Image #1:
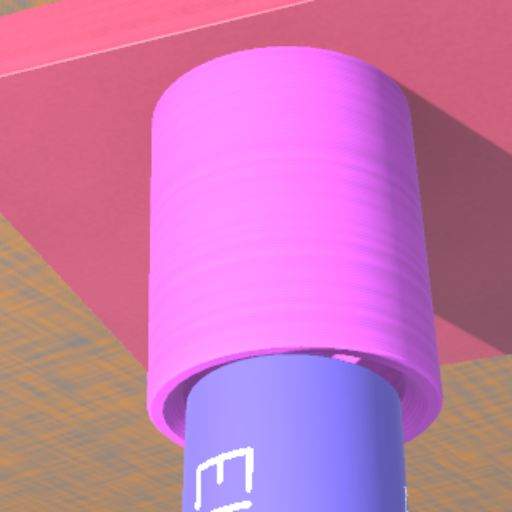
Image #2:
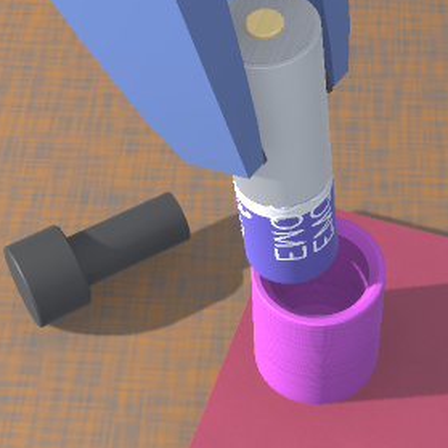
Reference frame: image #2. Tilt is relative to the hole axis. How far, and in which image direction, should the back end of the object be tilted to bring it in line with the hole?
4.2° to the right

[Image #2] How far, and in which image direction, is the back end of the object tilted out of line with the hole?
4.2° to the left

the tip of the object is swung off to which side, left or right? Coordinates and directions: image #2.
right

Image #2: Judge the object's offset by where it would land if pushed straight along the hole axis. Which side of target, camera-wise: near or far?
Far.

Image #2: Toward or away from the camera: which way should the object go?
Toward the camera

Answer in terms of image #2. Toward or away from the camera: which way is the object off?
Away from the camera

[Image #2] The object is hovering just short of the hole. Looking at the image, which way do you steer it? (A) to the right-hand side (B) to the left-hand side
A
